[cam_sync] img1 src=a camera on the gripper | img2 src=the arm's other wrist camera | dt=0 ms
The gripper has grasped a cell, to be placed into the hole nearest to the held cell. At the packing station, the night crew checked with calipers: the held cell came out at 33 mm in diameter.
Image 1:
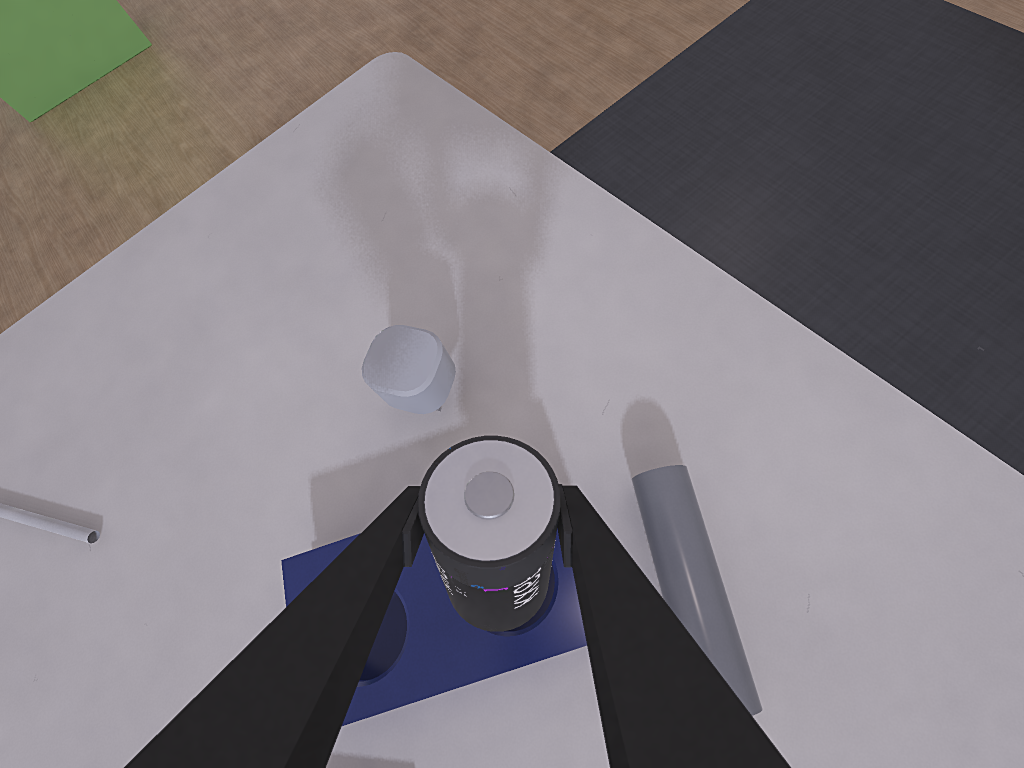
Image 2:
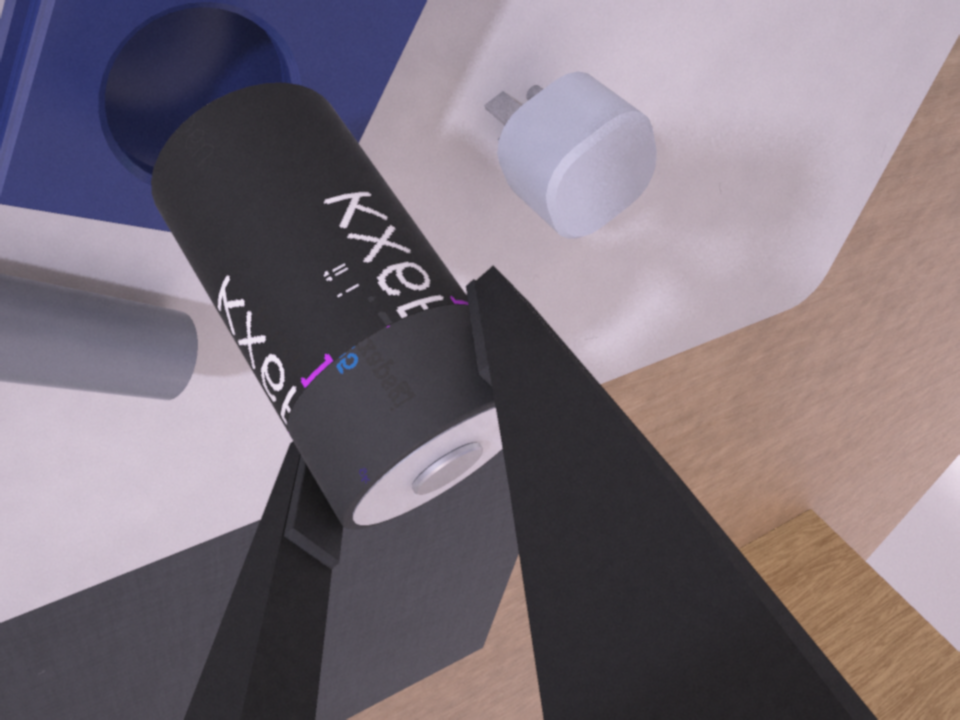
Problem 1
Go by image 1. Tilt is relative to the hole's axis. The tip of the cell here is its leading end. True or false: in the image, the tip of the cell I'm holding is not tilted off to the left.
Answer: False
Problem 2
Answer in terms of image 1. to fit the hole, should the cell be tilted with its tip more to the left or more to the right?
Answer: right
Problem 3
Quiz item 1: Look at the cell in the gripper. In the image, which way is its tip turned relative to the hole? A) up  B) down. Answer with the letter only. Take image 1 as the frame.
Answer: B
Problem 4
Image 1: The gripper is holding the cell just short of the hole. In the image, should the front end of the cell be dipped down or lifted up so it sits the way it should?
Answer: up
